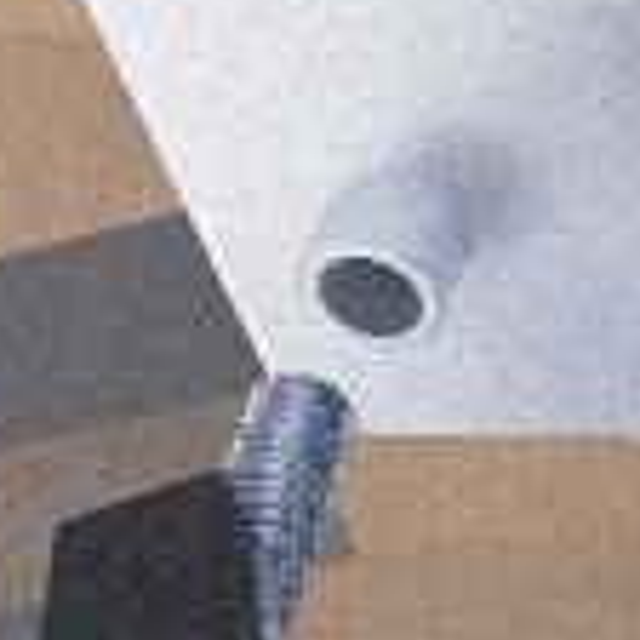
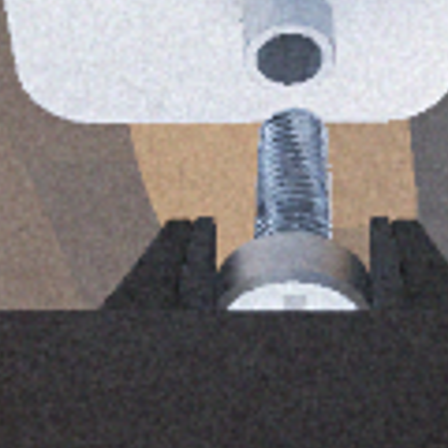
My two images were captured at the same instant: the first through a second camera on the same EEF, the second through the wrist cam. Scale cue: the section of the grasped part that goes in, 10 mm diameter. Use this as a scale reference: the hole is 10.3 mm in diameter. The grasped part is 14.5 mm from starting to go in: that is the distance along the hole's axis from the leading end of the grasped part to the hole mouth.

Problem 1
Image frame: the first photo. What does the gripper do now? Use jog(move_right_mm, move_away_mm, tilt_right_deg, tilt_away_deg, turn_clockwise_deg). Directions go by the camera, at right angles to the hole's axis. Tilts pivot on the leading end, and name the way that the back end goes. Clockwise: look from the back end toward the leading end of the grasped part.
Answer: jog(1.0, -0.8, -2, 5, 0)
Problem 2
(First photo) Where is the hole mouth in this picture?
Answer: (368, 297)
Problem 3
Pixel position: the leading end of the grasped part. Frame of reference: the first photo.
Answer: (306, 408)
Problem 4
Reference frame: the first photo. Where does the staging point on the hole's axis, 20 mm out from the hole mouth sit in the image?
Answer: (299, 453)
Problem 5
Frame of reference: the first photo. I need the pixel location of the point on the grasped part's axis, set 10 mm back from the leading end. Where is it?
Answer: (276, 488)
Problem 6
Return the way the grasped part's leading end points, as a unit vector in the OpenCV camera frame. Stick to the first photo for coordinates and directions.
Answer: [0.35, -0.63, 0.70]
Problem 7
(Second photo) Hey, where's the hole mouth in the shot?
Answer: (289, 59)
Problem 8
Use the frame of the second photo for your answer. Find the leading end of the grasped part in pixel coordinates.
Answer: (293, 132)
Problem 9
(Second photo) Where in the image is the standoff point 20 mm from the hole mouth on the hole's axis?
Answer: (294, 153)
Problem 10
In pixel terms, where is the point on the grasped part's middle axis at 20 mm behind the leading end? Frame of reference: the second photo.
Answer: (293, 231)
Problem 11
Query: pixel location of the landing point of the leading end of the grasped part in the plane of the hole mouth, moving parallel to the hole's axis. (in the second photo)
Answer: (289, 66)
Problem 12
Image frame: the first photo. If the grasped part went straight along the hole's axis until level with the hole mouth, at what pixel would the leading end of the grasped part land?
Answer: (356, 299)
